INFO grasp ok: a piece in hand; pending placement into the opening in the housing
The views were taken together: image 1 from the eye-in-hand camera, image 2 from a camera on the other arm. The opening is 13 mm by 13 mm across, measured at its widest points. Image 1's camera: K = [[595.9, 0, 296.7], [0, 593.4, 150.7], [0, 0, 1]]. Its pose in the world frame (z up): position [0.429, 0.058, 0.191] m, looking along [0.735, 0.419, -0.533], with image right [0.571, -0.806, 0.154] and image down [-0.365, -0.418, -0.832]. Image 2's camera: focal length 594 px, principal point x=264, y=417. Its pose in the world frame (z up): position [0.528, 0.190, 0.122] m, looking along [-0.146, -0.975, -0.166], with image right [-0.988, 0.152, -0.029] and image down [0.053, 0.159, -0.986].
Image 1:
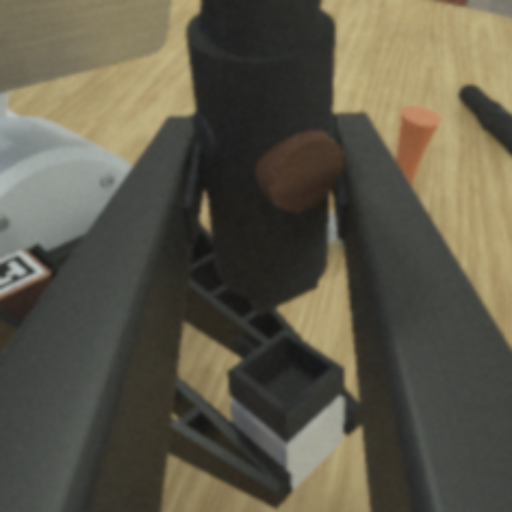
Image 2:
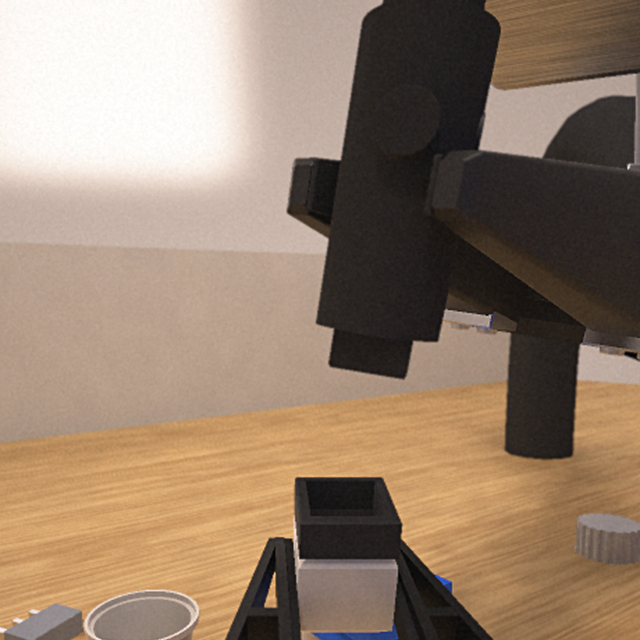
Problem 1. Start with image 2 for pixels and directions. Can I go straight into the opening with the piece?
Not yet. Tilt the piece's back end 6° to the left and 9° nearer to the camera, pivoting on its tip. Twist it 16° anticlockwise, as seen from its back end. Move the piece 2.8 mm to the left. Then guide it straight in.
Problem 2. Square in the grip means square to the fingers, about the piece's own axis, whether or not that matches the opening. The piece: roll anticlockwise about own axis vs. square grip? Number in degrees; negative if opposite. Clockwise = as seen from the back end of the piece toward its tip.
29
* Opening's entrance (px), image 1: x=286, y=368
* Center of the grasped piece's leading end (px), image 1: x=272, y=280
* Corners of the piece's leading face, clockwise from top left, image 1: x=230, y=272, x=284, y=248, x=316, y=288, x=259, y=316
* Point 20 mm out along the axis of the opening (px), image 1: x=284, y=289
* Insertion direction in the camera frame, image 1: [0.01, 0.90, 0.44]
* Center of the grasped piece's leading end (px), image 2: x=369, y=369
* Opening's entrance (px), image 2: x=344, y=497
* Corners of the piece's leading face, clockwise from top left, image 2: x=329, y=367, x=339, y=360, x=405, y=371, x=403, y=379
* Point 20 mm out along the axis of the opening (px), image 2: x=350, y=390
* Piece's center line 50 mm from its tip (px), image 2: x=429, y=28
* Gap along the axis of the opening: 23.7 mm
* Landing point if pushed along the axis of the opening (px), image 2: x=360, y=497
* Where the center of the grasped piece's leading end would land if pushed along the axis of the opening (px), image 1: x=275, y=376
